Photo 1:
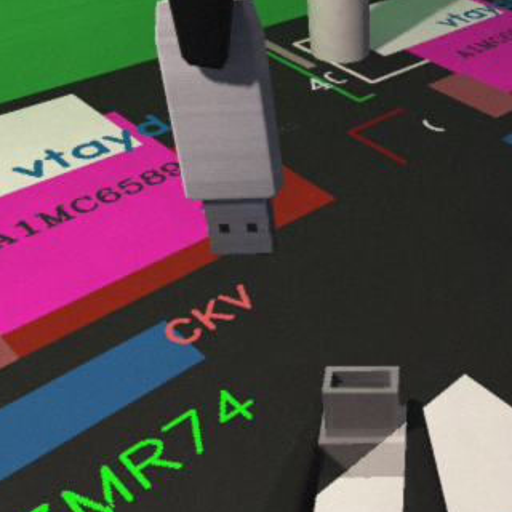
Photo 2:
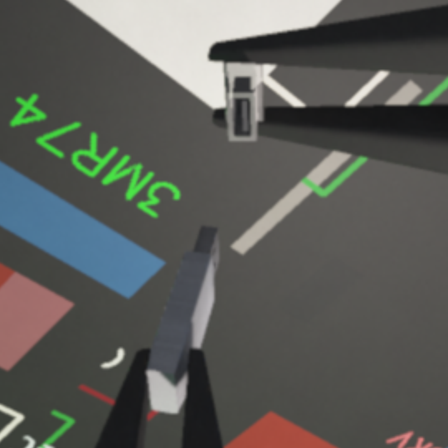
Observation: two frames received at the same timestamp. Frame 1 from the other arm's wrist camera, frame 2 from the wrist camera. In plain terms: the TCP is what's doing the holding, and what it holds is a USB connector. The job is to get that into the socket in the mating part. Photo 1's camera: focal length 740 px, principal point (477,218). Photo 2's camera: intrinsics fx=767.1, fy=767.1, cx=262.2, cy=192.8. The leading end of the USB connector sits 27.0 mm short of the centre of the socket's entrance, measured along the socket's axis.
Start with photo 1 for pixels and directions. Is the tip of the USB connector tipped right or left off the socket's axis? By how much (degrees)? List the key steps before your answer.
Tip at (245,249)
30 mm back along its center line: (221,99)
If it were straight, that would be at (225,107)
The difference has a component of 4.9 px left
At about 5.88 px/mm, that's 4.9 / 5.88 = 0.8 mm
Its back end leans asin(0.8 / 30) = 2° that way, so its tip points right
Answer: Right, 2 deg
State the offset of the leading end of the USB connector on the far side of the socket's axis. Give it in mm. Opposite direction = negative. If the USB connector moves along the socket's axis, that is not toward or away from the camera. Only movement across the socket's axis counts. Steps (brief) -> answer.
Photo 1: tip at (245,249), socket at (361,379)
Photo 2: tip at (210,242), socket at (241,117)
Let g be the gap along the axis, d the offset away from photo 1's camera, and s the offset to the right in photo 1
s ≈ -20.0 mm
In photo 1 it looks 26.9 mm out along the axis: 0.73 g + 0.68 d + 0.06 s = 26.9
In photo 2 it looks -5.6 mm across the axis (right is positive): -0.95 d - 0.3 s = -5.6
Solving: g = 27.1 mm, d = 12.2 mm
Answer: +12.2
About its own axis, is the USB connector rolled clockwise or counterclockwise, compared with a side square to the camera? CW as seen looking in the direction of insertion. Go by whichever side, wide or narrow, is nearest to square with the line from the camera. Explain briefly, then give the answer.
Across its tip, its midline runs from (215,250) to (276,248)
Square to the camera, that would run from (213,255) to (277,244)
So it's rolled about 19° clockwise
Answer: Clockwise
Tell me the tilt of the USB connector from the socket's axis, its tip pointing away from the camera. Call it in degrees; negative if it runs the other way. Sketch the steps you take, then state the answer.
If it were straight, the USB connector would be seen about 57° from end-on
It's seen about 67° from end-on
Its back end leans 67 - 57 = 10° away from the camera, so its tip points towards the camera
Answer: -10
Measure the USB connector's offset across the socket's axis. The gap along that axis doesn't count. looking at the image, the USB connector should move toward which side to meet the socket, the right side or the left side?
the right side
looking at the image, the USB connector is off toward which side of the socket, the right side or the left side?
the left side
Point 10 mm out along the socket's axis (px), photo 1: (359,342)
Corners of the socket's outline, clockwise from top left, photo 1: (332,371), (392,370), (390,387), (329,388)
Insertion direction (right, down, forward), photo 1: [-0.04, 0.85, 0.52]
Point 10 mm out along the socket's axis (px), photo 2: (240,137)
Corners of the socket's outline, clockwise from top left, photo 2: (231,97), (249,97), (251,136), (233,136)
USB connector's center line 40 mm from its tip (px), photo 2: (171,364)
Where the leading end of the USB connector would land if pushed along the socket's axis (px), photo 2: (217,182)
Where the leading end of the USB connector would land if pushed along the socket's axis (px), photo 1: (261,354)
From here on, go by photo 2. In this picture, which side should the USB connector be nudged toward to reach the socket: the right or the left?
It should be nudged toward the right.
